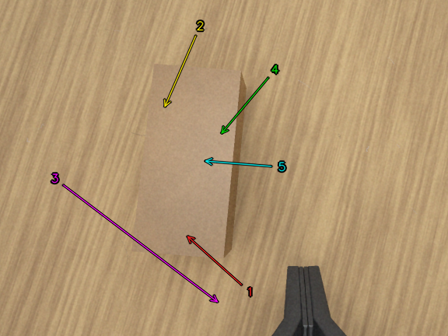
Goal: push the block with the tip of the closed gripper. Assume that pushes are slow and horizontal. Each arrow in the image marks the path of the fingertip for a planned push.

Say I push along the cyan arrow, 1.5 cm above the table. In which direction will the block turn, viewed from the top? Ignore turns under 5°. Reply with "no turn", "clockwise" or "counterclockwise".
no turn
